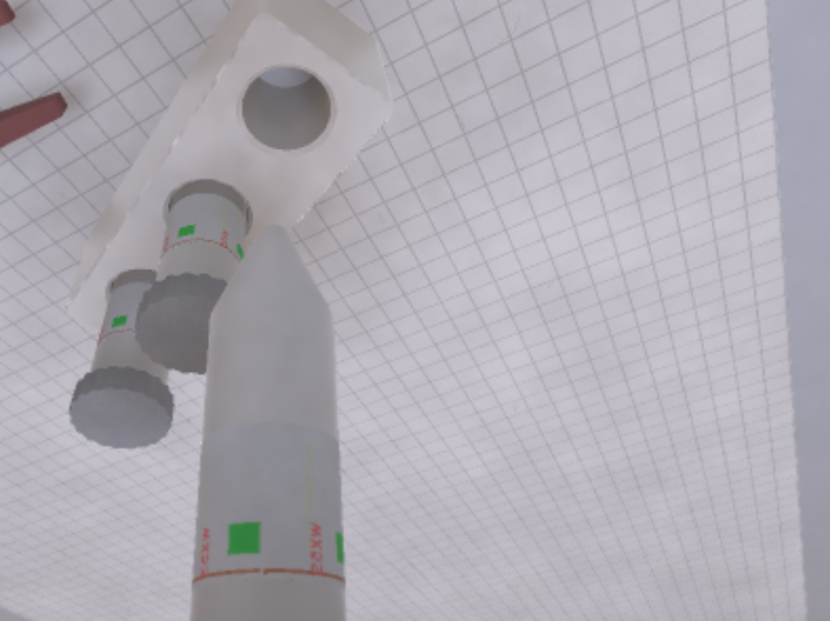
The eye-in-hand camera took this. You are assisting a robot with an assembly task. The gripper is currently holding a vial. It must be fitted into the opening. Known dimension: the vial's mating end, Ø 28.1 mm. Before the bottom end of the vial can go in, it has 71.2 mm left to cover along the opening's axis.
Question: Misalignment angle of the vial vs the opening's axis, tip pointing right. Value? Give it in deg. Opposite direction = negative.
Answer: 0

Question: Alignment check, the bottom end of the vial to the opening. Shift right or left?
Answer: right

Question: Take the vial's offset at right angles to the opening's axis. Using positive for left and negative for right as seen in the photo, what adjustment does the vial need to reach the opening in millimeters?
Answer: -3.9 mm

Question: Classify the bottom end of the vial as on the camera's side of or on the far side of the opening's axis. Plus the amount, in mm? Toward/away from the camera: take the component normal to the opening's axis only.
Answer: camera's side, 4.9 mm

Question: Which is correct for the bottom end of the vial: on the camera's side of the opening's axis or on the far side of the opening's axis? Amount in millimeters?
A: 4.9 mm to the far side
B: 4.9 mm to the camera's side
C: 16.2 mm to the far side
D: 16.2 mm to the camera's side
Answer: B

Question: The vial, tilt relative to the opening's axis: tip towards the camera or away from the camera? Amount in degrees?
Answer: towards, 15 deg

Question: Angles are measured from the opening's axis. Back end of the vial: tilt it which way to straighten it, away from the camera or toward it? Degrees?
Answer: Toward the camera, 15°
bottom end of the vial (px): (273, 233)
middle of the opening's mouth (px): (286, 113)
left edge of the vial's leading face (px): (259, 233)
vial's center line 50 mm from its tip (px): (270, 424)
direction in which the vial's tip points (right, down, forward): [-0.01, -0.86, 0.51]
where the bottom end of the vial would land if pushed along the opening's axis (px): (274, 99)
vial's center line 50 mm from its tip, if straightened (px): (271, 390)
